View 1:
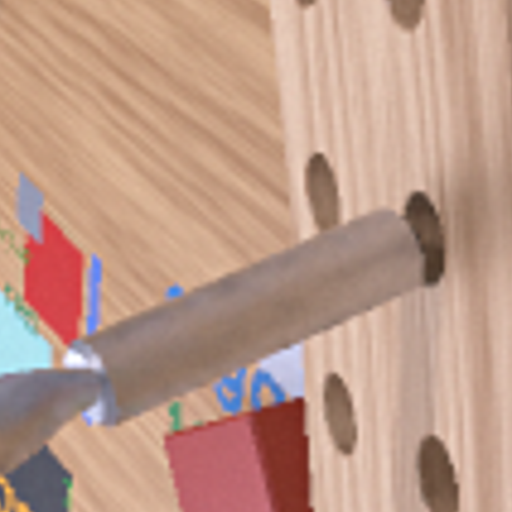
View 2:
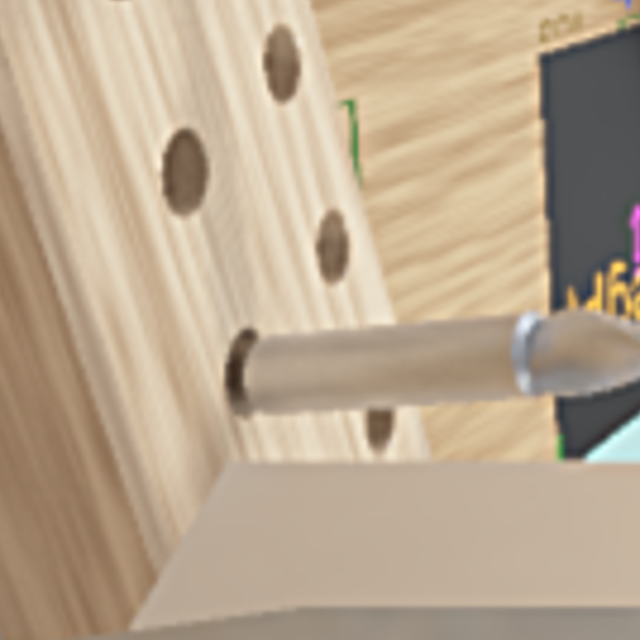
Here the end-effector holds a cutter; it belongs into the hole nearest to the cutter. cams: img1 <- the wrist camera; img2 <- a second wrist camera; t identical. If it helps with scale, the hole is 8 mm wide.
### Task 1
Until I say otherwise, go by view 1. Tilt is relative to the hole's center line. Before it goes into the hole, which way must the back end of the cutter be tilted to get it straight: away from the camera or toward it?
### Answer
The back end must be tilted 6.9° away from the camera.

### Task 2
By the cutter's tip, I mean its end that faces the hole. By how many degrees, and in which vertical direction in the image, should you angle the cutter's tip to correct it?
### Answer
11.7° down
